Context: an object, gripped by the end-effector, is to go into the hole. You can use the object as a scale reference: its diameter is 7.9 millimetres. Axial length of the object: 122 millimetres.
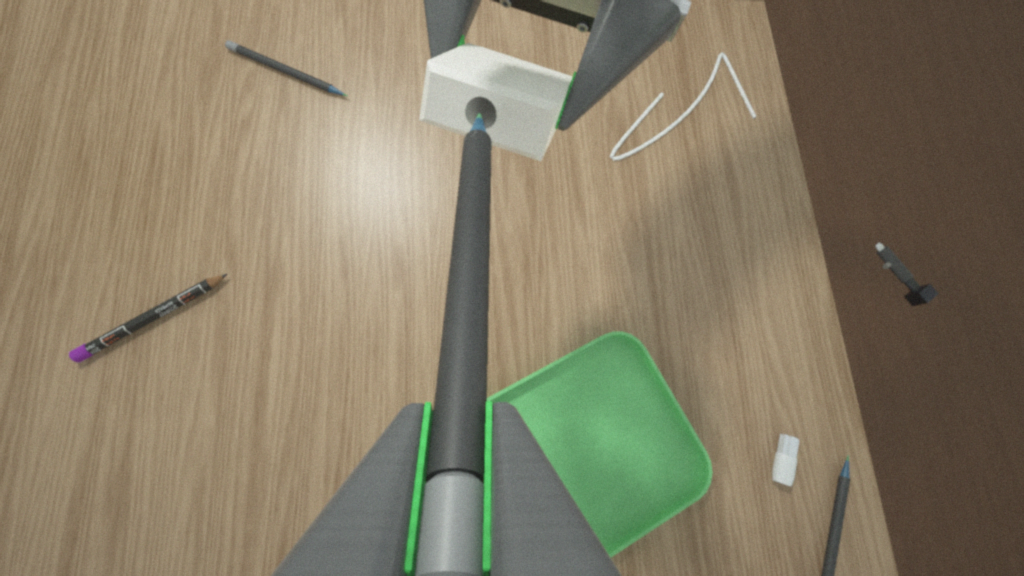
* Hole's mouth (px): (480, 113)
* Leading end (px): (479, 114)
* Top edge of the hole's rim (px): (480, 96)
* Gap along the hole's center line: 1.2 mm
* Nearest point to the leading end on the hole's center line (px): (479, 114)
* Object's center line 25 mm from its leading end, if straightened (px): (454, 139)
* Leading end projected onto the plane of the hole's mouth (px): (480, 113)
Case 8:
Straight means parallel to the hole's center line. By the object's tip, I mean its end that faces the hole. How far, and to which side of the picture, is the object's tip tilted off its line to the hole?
13° to the left
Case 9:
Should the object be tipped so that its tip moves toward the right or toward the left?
Its tip should move toward the right.
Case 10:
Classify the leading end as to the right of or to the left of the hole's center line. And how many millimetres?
0.1 mm left
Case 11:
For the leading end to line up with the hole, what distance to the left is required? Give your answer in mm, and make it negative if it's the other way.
-0.1
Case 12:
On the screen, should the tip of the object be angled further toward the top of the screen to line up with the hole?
No
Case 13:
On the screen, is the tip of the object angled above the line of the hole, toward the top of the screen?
Yes
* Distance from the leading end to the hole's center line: 0.1 mm
